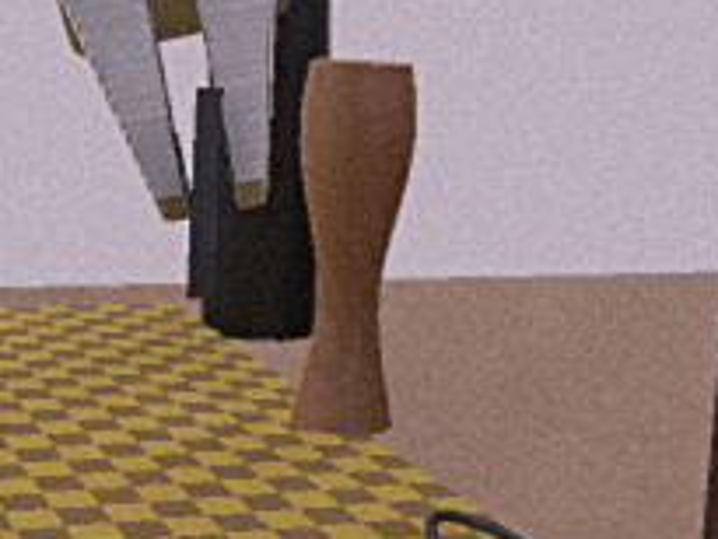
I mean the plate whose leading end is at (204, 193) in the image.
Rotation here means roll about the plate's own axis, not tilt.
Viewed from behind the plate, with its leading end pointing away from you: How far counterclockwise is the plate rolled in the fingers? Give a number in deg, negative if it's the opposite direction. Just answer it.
14.0
